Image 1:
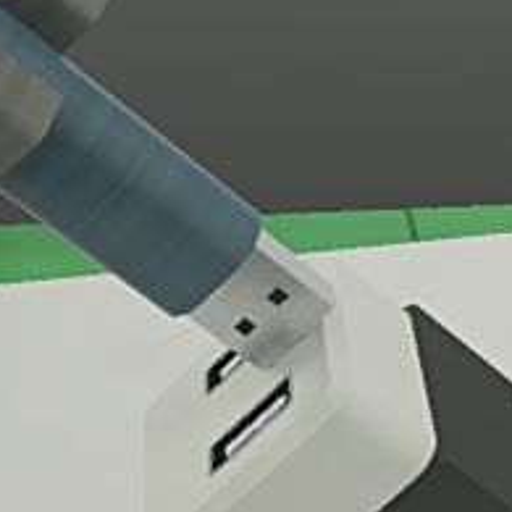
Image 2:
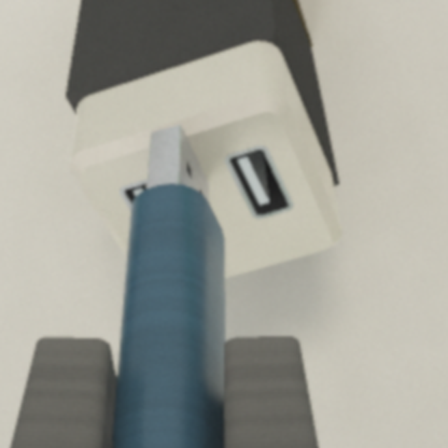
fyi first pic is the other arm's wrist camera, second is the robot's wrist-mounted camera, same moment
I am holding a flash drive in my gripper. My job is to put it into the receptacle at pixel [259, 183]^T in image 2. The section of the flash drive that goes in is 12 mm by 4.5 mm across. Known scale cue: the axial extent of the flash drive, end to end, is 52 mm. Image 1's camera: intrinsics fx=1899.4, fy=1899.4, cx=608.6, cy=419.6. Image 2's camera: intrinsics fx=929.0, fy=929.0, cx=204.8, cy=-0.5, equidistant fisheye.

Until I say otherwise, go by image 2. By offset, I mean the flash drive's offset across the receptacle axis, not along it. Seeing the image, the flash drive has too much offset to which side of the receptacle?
The left

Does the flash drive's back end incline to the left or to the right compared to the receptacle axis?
left

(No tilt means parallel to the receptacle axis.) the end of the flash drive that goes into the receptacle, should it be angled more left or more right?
left

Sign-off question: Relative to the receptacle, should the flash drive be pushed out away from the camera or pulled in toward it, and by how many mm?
Out away from the camera, 6 mm

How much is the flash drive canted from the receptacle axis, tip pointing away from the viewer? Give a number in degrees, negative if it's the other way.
-1

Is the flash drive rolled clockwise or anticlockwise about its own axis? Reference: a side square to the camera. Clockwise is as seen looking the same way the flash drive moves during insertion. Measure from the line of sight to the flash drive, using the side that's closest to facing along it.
anticlockwise

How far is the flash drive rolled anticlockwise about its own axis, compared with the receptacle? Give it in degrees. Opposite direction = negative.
-2
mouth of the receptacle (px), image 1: (250, 425)
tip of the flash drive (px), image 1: (300, 330)
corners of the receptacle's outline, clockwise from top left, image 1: (210, 448), (288, 376), (290, 402), (212, 474)
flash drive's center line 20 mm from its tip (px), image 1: (160, 223)
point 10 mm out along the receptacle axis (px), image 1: (179, 375)
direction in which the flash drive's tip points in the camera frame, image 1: [0.67, 0.55, 0.50]
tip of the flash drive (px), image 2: (180, 158)
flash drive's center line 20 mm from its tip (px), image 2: (176, 268)
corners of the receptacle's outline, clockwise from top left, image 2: (228, 158), (262, 147), (290, 207), (257, 216)
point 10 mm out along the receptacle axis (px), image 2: (265, 233)
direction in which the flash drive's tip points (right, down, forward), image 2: [0.00, -0.55, 0.83]
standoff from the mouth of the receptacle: 0 mm
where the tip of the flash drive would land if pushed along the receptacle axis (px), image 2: (180, 156)
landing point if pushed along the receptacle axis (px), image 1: (302, 332)
